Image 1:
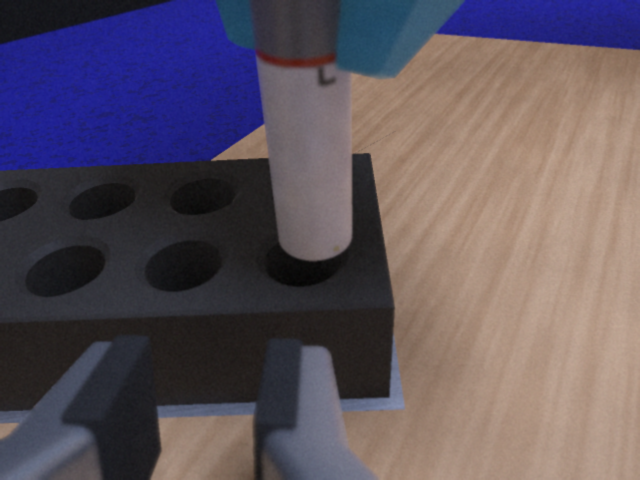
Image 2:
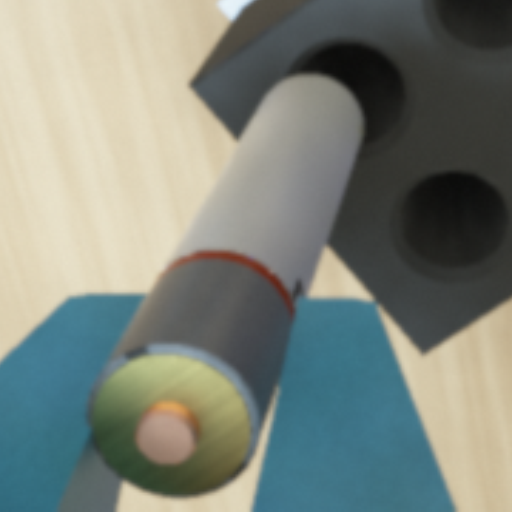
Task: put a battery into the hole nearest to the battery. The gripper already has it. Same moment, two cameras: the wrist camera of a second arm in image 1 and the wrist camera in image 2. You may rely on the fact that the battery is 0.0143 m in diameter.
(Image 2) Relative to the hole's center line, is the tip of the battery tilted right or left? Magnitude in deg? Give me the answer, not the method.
right, 2 deg

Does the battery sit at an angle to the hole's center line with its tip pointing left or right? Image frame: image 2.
right

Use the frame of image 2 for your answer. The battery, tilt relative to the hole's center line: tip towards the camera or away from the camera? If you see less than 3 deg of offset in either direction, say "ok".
ok

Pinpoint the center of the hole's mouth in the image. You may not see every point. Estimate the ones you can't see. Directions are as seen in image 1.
(302, 254)

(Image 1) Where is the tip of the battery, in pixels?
(315, 236)

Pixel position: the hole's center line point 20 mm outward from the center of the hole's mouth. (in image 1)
(294, 172)

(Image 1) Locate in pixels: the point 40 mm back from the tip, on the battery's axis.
(302, 32)

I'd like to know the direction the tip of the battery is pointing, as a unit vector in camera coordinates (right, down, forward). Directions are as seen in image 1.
[0.04, 0.74, 0.67]

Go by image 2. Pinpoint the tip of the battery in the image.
(311, 122)

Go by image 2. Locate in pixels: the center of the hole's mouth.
(348, 99)

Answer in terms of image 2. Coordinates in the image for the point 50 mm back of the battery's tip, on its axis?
(171, 426)

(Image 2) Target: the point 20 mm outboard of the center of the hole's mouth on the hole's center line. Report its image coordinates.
(323, 180)

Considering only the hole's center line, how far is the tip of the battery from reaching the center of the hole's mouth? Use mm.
7 mm

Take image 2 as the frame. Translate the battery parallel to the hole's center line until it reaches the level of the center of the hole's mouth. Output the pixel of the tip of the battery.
(320, 98)

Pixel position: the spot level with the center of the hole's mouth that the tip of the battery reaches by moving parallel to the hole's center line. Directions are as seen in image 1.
(317, 261)

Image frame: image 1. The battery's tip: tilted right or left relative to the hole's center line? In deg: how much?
0 deg
